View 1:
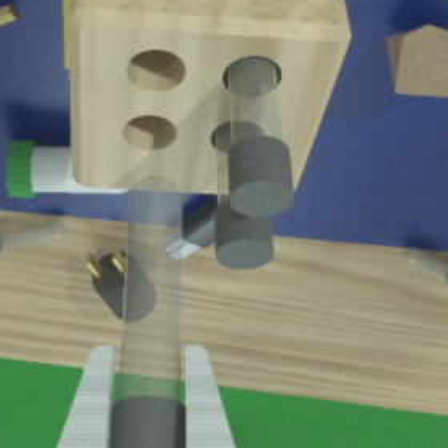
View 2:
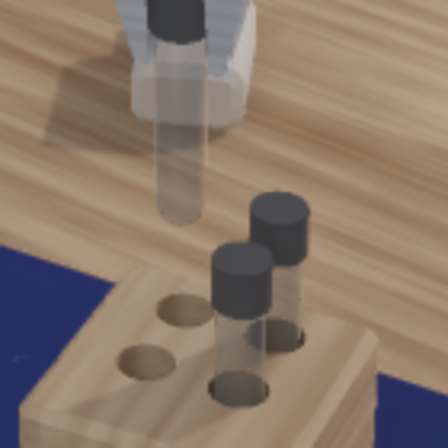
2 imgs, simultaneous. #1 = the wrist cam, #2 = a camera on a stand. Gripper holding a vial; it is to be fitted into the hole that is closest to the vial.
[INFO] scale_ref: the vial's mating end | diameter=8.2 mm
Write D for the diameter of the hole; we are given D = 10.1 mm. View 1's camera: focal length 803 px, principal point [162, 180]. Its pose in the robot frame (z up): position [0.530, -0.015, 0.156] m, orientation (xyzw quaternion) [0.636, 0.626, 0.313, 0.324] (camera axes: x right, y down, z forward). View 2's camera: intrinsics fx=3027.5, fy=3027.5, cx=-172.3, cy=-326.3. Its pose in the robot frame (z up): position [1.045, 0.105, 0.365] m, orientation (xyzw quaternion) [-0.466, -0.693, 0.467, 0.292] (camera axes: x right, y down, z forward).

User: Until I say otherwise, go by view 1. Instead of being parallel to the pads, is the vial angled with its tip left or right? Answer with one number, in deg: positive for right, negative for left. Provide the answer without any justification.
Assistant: 1
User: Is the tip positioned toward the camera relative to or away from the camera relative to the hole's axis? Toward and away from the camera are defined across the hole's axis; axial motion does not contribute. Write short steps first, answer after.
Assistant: View 1: tip at [155, 181], hole at [156, 71]
View 2: tip at [180, 221], hole at [184, 310]
Let g be the gap along the axis, d the offset away from view 1's camera, and s the offset to the right in view 1
s ≈ 0.3 mm
In view 1 it looks 17.2 mm out along the axis: 0.72 g + 0.7 d = 17.2
In view 2 it looks 14.6 mm out along the axis: 0.82 g - 0.54 d - 0.18 s = 14.6
Solving: g = 20.3 mm, d = 3.7 mm
Answer: away
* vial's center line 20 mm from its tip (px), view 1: [152, 294]
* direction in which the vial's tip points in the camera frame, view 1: [0.02, -0.81, 0.58]
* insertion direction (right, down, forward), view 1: [0.01, -0.80, 0.59]
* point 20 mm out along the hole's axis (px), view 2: [186, 210]
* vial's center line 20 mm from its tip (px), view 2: [180, 118]
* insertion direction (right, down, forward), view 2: [0.03, 0.92, 0.39]
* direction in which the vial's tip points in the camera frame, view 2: [0.05, 0.92, 0.40]
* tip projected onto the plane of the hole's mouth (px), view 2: [178, 322]
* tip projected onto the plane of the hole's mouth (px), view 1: [157, 86]
